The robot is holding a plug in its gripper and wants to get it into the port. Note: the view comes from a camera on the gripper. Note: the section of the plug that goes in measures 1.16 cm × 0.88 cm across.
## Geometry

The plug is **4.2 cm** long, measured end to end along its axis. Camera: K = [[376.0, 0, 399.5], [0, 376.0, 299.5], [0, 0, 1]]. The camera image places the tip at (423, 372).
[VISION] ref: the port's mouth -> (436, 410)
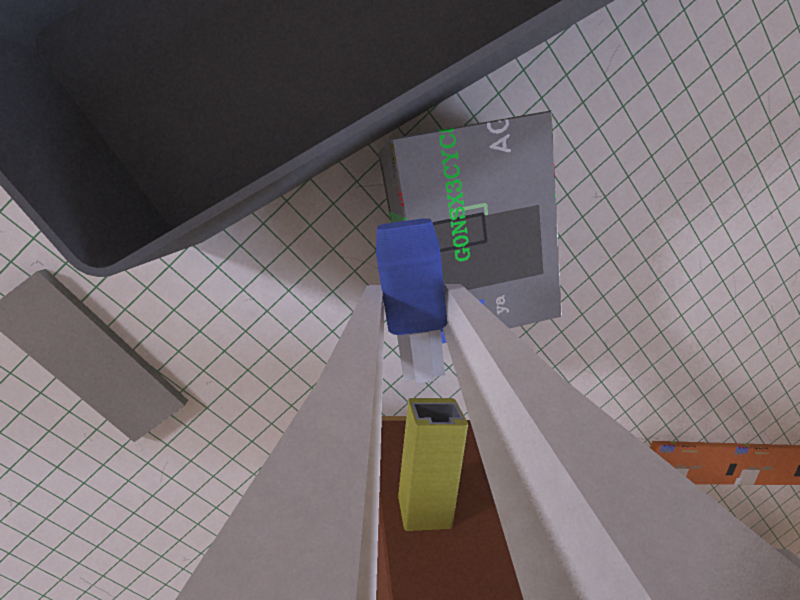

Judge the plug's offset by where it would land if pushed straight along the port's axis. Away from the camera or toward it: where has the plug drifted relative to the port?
Away from it

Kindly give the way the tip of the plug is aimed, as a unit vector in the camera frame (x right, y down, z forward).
[0.14, 0.94, 0.33]

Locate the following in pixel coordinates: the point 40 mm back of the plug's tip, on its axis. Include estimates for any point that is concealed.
(405, 233)

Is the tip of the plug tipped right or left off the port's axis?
Right

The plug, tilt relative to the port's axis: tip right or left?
Right

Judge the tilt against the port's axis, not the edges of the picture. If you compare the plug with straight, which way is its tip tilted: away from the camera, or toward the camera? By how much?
Away from the camera, 5.6 degrees

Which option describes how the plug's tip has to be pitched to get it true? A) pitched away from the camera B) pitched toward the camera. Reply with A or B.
B

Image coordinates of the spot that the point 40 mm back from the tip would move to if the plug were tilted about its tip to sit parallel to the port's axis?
(439, 231)

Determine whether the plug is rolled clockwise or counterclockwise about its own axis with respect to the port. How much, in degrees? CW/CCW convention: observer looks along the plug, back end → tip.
Clockwise, 6.7 degrees

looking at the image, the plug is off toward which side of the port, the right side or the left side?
the left side

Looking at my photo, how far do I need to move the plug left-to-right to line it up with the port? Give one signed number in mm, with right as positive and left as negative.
+5.0 mm

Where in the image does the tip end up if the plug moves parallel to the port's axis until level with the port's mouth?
(420, 403)
